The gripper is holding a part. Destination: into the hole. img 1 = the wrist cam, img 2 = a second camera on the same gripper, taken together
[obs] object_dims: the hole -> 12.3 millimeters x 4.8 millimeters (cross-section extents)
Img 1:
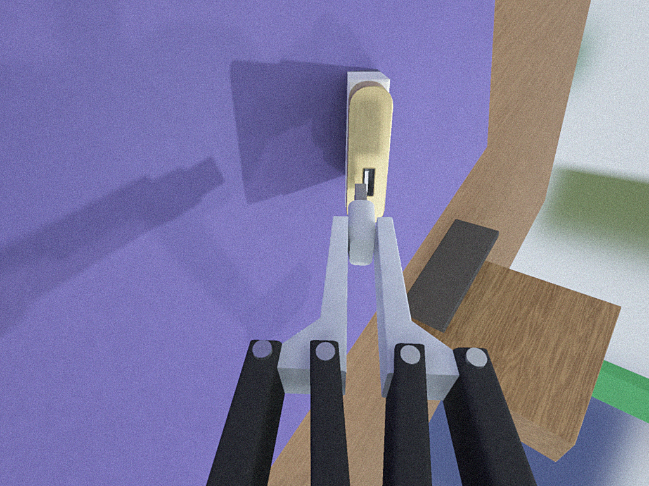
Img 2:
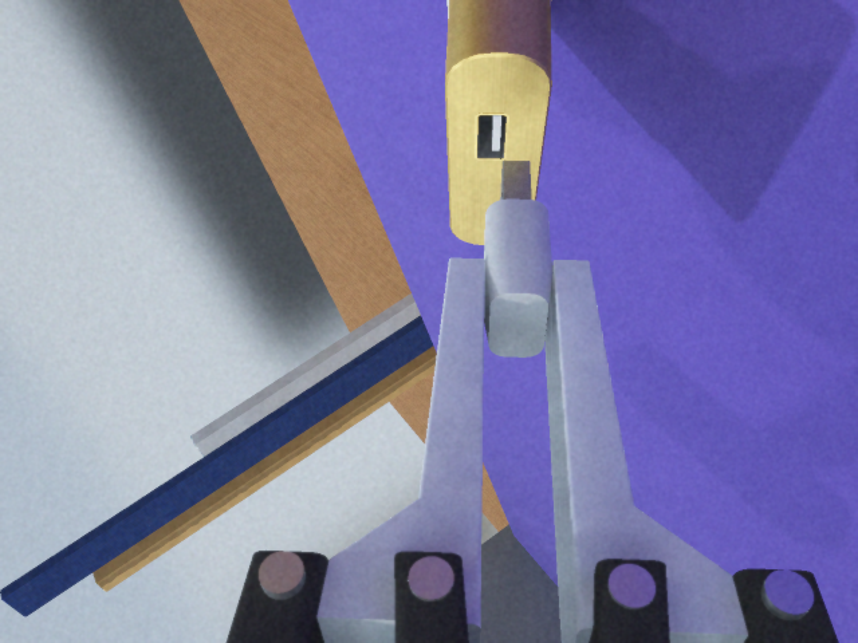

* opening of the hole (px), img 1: (368, 182)
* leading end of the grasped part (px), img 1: (360, 195)
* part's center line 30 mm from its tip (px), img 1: (361, 250)
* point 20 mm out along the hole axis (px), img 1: (371, 200)
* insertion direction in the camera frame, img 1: [0.06, -0.49, 0.87]
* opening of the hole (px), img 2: (491, 137)
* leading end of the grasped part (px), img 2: (514, 189)
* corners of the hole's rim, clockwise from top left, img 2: (477, 114), (506, 115), (503, 158), (477, 158)
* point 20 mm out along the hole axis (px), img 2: (489, 237)
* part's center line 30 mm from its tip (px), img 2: (517, 321)
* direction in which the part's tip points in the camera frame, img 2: [0.05, -0.74, 0.67]
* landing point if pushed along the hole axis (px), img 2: (514, 133)
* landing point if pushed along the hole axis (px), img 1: (359, 185)
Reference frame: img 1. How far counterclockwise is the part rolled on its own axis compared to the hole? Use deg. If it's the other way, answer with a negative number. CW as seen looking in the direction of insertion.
0
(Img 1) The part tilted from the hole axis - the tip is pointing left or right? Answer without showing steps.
right
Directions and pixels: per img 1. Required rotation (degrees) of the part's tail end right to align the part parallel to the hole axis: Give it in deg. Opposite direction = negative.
3
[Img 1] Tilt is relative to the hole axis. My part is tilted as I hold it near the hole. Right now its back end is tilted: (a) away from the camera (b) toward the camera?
a
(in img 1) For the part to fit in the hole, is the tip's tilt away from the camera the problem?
No
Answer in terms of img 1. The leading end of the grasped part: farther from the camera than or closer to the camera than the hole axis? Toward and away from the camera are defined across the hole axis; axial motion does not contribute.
farther
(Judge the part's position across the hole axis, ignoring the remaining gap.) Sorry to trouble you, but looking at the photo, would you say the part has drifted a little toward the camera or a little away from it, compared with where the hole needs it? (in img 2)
toward
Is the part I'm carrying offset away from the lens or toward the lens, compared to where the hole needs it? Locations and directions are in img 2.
It's offset toward the lens.
